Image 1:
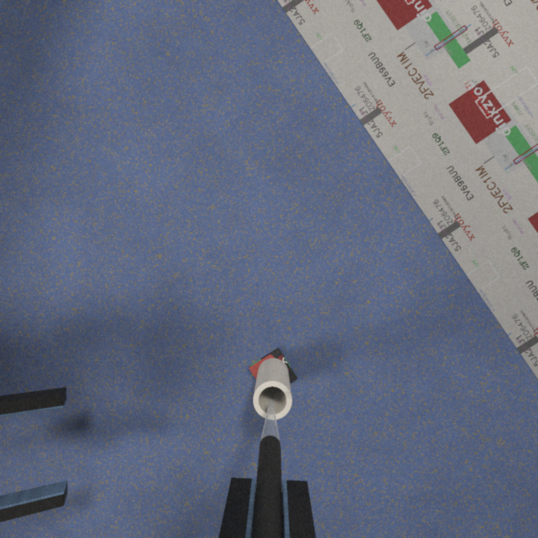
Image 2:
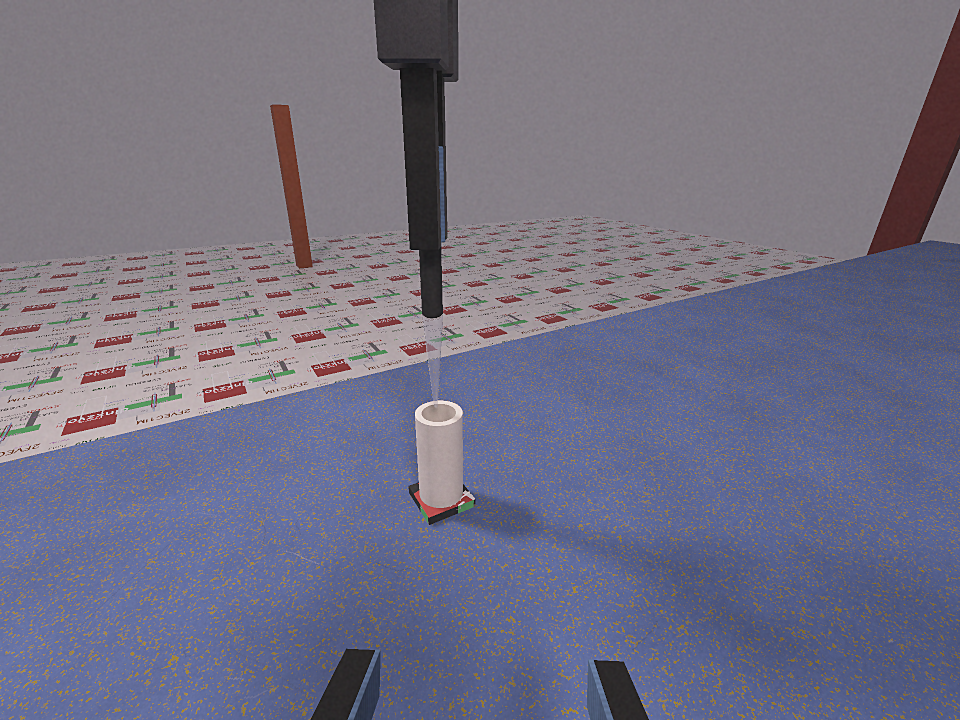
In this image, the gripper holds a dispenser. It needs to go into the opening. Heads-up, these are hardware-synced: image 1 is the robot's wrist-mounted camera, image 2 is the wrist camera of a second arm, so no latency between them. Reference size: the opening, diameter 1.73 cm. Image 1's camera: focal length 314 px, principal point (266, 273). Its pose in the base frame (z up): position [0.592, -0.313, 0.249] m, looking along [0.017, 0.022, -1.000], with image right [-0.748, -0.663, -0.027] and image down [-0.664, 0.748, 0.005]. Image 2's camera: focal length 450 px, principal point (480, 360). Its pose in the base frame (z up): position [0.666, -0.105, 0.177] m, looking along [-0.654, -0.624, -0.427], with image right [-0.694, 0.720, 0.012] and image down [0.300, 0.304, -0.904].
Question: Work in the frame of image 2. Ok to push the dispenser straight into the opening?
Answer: Yes. It's lined up and straight, so slide it straight in.
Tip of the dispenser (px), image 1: (271, 401)
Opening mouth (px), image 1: (272, 400)
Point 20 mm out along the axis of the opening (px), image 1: (272, 415)
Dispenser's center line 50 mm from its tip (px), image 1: (270, 447)
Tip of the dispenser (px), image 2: (435, 406)
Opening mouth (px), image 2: (438, 412)
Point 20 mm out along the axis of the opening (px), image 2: (437, 377)
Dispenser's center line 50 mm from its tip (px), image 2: (432, 311)
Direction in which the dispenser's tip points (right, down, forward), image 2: [-0.01, 0.90, 0.43]
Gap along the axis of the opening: 3.9 mm
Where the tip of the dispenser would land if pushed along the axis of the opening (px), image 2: (436, 413)
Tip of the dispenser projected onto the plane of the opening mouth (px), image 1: (271, 398)
